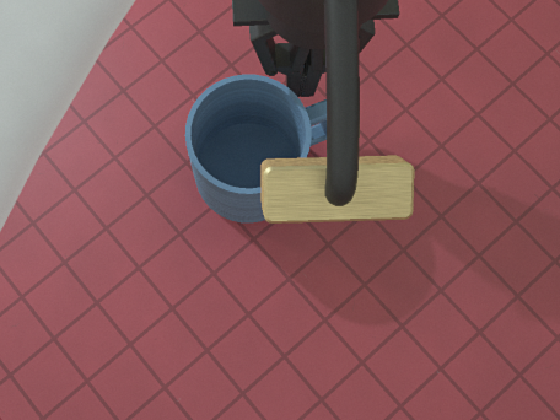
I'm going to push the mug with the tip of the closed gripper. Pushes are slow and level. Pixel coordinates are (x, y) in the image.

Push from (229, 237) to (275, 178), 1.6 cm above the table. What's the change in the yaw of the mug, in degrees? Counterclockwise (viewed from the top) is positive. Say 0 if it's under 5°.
29
